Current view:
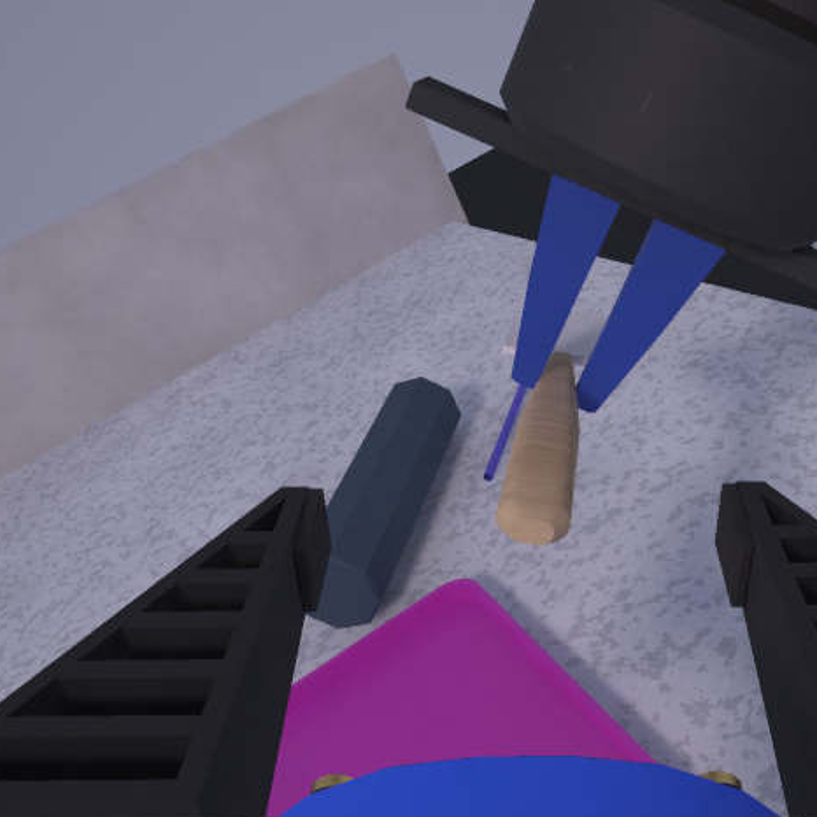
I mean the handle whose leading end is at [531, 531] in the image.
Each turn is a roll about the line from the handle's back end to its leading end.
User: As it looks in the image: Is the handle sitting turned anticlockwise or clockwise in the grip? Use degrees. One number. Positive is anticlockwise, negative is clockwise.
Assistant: +16
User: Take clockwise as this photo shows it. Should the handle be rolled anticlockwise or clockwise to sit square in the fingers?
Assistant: Clockwise
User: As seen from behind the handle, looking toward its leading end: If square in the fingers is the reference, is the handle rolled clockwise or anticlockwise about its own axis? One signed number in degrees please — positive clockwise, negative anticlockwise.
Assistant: +16
